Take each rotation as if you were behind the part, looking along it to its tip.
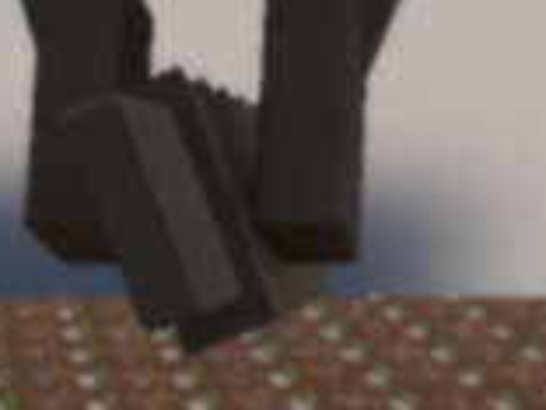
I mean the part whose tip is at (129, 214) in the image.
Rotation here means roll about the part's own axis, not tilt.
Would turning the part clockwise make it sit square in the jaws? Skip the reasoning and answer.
No
